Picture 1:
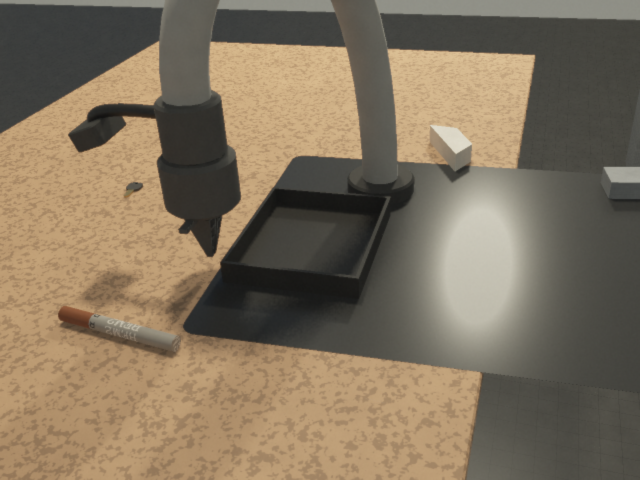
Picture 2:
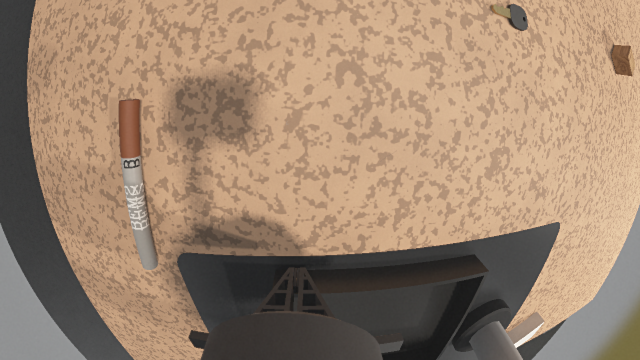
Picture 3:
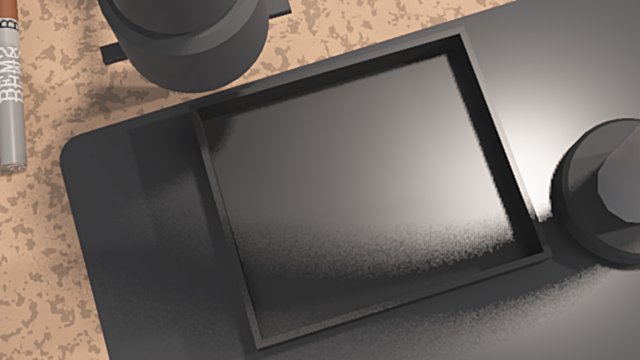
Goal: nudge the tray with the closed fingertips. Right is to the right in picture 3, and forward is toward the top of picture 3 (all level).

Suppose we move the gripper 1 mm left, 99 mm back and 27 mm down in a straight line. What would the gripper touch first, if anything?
The tray
